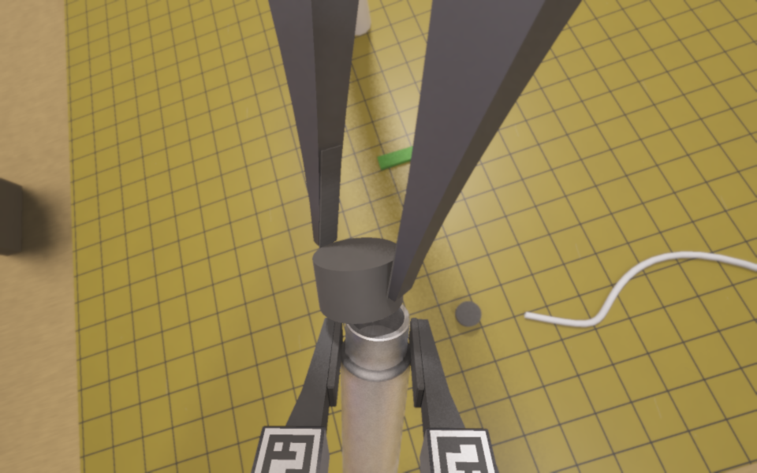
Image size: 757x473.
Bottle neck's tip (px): [377, 315]
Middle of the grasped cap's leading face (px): [361, 300]
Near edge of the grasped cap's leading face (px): [358, 324]
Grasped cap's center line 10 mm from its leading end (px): [358, 274]
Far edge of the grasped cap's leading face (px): [363, 281]
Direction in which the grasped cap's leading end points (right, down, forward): [0.07, 0.94, 0.33]
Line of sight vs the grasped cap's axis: 61°
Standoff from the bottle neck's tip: 4 mm
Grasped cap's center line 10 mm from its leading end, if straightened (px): [362, 277]
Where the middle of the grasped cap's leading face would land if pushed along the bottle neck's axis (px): [361, 310]
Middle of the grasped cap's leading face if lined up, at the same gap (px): [378, 305]
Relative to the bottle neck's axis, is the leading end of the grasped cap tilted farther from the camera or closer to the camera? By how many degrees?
10° closer
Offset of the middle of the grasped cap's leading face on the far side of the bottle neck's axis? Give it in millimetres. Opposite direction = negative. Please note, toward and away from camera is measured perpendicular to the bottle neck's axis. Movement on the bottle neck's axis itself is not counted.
+2
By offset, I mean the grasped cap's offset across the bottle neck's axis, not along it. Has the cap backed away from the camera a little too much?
Yes
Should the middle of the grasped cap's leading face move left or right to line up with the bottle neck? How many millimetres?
6 mm right
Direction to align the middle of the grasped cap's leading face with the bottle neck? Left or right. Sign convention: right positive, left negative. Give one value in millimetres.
+6
